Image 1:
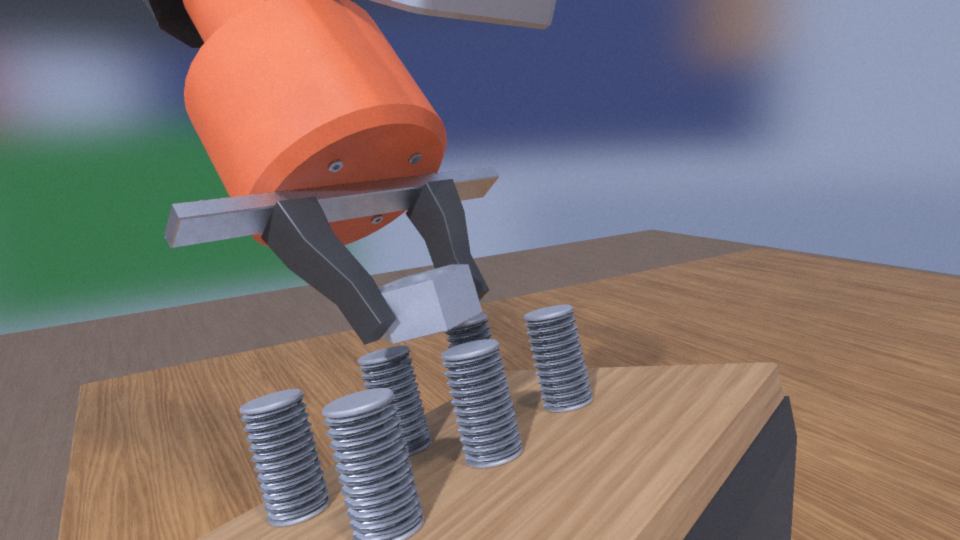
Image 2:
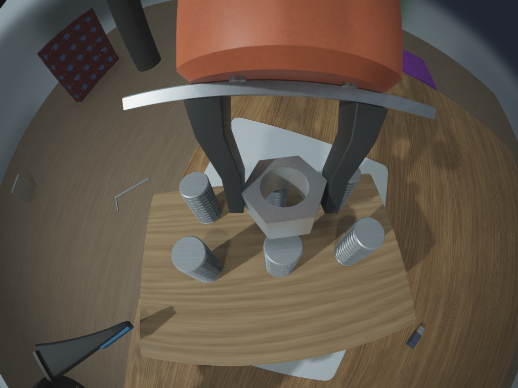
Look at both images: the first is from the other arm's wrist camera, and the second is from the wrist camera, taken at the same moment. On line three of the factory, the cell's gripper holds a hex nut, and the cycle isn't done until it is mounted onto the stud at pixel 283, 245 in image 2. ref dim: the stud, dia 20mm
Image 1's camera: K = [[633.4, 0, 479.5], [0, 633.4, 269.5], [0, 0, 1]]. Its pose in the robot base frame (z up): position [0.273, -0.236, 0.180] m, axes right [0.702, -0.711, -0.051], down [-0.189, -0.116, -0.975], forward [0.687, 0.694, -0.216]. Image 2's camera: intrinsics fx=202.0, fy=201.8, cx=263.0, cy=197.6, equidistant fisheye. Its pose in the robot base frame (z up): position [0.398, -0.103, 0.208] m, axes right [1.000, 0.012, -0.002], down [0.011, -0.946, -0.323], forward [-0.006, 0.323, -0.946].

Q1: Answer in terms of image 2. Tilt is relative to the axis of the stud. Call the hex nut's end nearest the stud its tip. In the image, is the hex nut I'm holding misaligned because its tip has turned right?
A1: Yes

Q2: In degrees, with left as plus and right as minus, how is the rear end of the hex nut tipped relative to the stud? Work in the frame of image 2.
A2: +4°

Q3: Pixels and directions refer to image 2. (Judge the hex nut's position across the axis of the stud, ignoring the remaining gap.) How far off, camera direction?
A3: 17.2 mm too far from the camera.
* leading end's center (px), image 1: (431,325)
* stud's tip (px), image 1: (469,347)
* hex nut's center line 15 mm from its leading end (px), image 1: (418,283)
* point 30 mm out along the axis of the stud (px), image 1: (448,257)
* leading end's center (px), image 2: (284,206)
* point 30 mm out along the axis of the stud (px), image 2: (289,218)
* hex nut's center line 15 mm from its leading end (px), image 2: (284,188)
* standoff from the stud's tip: 7.9 mm
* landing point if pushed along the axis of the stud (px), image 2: (283,213)
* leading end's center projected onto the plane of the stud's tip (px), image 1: (436,347)
